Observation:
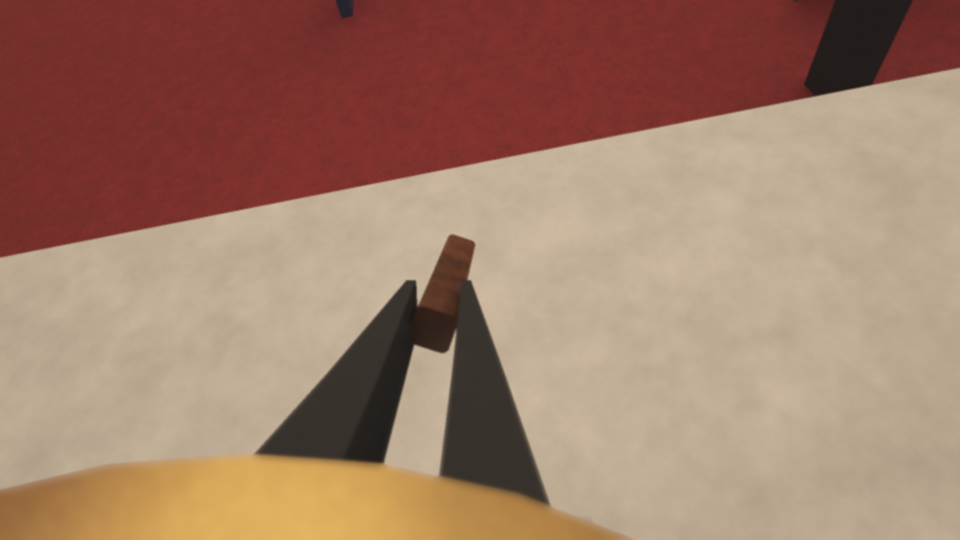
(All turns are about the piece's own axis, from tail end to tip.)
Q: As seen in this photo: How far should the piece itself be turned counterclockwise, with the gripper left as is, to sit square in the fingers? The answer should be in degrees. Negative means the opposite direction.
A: +18.2
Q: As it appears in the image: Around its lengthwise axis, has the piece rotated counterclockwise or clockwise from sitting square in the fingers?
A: Clockwise
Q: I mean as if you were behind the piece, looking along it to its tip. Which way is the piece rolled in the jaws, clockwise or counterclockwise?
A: Clockwise
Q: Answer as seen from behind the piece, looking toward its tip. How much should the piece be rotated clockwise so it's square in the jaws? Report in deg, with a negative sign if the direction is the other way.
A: -18.2
